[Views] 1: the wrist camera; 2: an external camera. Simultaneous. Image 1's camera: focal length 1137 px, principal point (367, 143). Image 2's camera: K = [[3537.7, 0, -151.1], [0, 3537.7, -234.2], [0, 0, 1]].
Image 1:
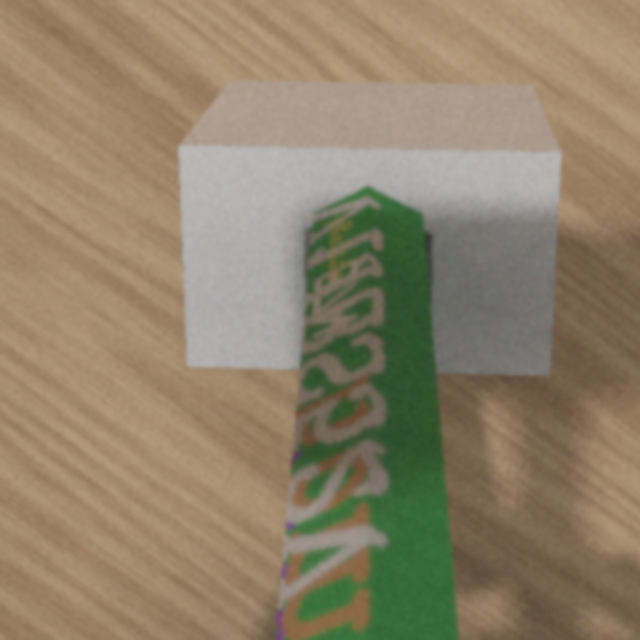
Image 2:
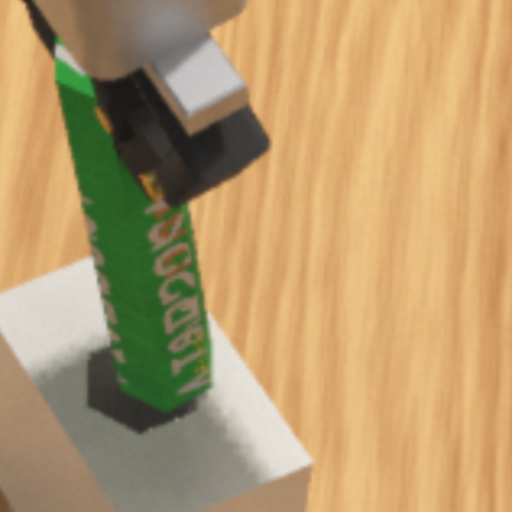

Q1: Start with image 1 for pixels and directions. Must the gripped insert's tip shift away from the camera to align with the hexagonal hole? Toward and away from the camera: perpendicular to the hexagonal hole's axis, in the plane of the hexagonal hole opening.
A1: Yes
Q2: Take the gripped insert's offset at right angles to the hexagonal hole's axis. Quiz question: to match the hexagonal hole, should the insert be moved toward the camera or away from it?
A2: Away from it
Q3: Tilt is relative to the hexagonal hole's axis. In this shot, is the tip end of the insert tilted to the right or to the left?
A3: It's tilted to the left.
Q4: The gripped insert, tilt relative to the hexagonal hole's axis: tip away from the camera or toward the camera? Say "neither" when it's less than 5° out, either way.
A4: Toward
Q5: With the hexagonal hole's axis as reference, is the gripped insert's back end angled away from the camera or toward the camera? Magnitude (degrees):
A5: Away, 11.0°
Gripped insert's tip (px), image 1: (367, 240)
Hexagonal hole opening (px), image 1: (368, 267)
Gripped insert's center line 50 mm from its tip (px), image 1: (367, 459)
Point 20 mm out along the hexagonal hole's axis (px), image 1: (361, 317)
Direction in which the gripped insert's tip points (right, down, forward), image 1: [0.00, -0.45, 0.89]
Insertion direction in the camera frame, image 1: [0.05, -0.26, 0.96]
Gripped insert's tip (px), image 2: (166, 364)
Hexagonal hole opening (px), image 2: (141, 381)
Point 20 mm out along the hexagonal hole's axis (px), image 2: (147, 318)
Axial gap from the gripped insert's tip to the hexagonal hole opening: 0.21 cm
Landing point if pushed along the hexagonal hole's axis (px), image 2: (165, 371)
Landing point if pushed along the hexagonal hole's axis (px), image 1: (368, 236)
